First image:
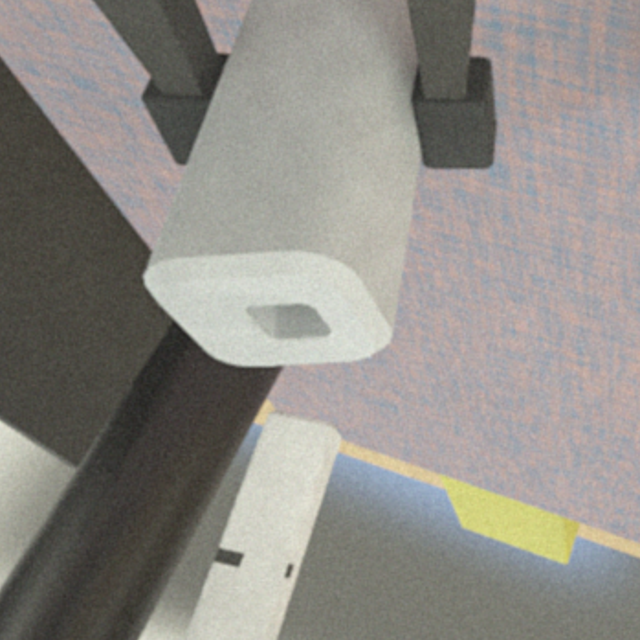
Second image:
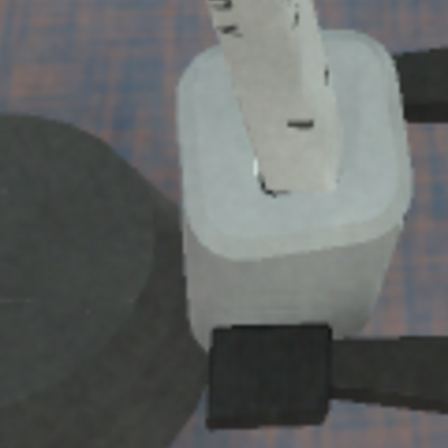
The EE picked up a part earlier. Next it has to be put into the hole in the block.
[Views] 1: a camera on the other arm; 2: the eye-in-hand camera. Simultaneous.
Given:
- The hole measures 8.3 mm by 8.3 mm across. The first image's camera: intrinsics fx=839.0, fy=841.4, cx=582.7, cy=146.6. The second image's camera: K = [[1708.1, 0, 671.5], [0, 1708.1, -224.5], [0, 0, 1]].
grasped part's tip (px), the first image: (307, 422)
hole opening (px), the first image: (289, 324)
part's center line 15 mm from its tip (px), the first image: (254, 574)
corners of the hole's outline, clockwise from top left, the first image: (240, 308), (309, 304), (334, 338), (269, 342)
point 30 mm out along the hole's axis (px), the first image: (218, 607)
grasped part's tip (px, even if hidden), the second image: (305, 162)
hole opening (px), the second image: (296, 153)
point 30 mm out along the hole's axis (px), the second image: (310, 52)
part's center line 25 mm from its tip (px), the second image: (268, 28)
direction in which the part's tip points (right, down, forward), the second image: [-0.03, 0.66, 0.75]
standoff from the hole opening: 12 mm
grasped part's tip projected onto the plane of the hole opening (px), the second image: (299, 197)
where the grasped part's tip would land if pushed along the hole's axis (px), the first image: (329, 322)

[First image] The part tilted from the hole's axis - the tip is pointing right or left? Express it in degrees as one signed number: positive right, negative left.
7.0

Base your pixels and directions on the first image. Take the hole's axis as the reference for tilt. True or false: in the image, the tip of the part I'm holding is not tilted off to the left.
True

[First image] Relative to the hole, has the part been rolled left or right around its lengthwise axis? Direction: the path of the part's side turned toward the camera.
right

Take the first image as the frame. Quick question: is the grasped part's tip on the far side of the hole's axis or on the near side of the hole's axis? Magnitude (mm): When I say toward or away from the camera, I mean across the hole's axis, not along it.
near side, 2 mm

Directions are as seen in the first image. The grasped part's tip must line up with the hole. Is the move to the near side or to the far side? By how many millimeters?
far side, 2 mm

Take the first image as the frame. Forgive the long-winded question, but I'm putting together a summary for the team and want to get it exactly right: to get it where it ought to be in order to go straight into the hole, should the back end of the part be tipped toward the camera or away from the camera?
Toward
